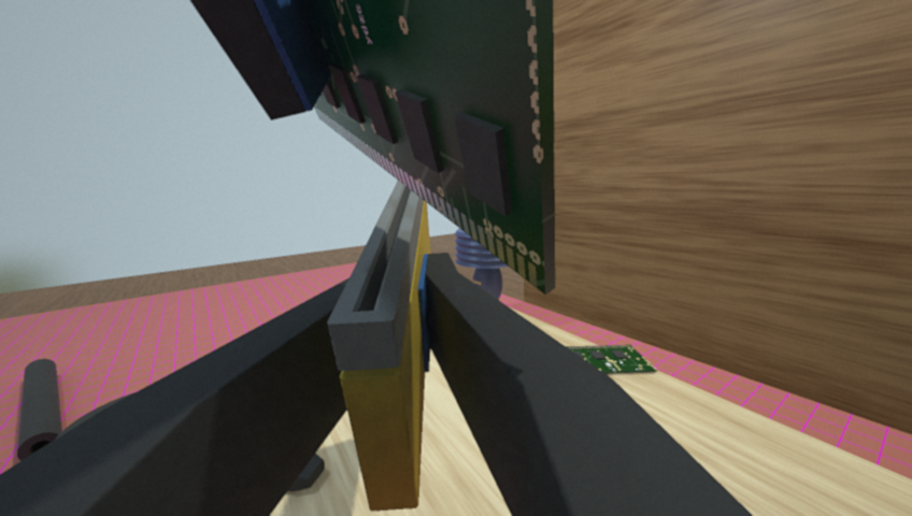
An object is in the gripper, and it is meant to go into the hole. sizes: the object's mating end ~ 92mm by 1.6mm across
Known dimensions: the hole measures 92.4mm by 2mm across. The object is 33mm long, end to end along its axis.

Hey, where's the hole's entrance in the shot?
(400, 206)
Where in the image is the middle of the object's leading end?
(387, 168)
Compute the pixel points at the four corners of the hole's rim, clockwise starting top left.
(410, 171), (415, 171), (375, 300), (359, 301)
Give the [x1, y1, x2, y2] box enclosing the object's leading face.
[321, 119, 541, 285]
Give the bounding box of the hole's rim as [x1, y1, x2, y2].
[359, 171, 415, 301]
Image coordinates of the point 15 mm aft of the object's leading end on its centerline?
(361, 93)
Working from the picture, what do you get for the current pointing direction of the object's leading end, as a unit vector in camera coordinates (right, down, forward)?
[0.19, 0.72, 0.67]
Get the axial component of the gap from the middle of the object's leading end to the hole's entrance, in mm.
10.7
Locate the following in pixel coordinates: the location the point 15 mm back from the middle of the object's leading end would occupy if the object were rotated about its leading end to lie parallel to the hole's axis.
(378, 87)
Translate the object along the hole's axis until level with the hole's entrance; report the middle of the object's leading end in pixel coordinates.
(393, 218)
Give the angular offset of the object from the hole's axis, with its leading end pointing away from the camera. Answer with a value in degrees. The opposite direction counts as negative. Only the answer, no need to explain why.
16.7
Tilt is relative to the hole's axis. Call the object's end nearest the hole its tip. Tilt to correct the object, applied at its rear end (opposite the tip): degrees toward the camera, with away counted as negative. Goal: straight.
-16.7°
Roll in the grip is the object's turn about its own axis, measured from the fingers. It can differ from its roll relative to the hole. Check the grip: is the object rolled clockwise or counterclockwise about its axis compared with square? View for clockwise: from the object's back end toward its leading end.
counterclockwise
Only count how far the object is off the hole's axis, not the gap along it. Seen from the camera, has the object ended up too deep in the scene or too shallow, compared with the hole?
Too shallow
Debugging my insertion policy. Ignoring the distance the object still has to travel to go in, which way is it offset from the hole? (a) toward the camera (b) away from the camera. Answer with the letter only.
a
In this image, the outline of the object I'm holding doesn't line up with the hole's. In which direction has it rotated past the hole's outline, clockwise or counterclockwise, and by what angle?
Counterclockwise, 29.2°.
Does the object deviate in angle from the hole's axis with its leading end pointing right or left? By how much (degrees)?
11.9° right
